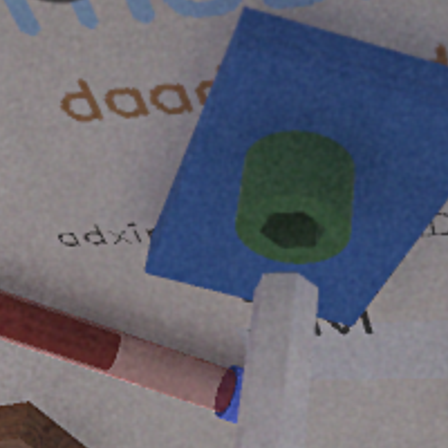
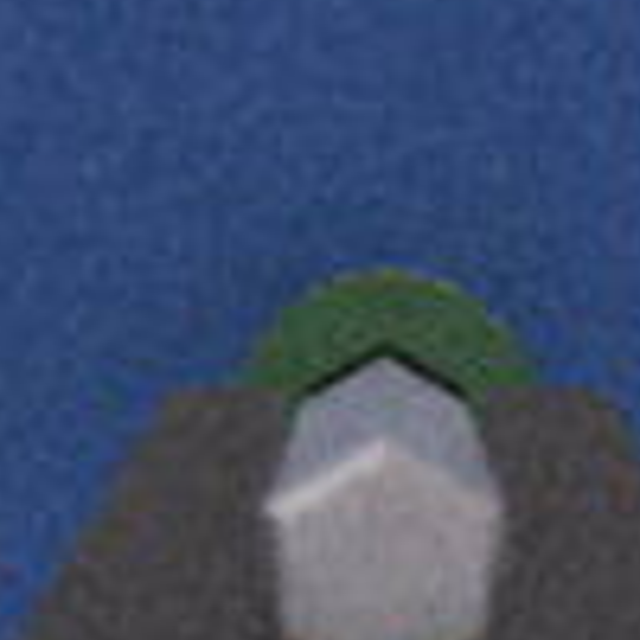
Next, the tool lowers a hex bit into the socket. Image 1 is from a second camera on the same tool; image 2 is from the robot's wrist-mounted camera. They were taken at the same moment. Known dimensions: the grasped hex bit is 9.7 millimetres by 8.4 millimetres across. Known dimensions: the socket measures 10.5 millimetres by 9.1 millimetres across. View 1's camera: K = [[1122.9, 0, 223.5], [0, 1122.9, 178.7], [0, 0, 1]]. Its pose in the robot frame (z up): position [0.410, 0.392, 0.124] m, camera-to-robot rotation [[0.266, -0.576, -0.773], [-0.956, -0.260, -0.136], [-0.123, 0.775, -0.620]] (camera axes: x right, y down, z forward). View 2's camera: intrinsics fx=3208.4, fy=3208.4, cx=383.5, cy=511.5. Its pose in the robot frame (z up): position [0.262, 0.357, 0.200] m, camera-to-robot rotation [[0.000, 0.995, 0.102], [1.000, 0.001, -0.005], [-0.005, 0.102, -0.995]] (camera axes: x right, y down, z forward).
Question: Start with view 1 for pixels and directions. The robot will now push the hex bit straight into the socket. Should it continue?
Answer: Yes. It's lined up and straight, so slide it straight in.
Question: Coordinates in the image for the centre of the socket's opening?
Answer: [292, 230]
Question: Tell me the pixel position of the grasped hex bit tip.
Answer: [286, 286]
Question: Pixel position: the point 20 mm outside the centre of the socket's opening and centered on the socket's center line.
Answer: [280, 343]
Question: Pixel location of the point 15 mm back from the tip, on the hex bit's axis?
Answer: [276, 376]
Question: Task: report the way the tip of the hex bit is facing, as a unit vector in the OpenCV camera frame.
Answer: [0.13, -0.77, 0.62]
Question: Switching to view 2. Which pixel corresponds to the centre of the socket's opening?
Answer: [384, 435]
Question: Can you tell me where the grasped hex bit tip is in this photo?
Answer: [384, 449]
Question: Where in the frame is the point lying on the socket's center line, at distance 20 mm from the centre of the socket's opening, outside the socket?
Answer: [382, 466]
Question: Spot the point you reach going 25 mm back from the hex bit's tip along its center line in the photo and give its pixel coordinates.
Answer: [384, 495]
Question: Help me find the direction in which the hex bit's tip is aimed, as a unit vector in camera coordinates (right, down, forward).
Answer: [0.00, -0.10, 0.99]
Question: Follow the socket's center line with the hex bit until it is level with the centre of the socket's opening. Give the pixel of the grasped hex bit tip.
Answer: [385, 434]
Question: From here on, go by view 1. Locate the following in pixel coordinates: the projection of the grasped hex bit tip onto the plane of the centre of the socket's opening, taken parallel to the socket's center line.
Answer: [292, 230]
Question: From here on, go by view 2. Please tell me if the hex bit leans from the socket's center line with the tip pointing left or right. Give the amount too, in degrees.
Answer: 0 deg
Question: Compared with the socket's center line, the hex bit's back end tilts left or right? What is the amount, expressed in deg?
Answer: 0 deg
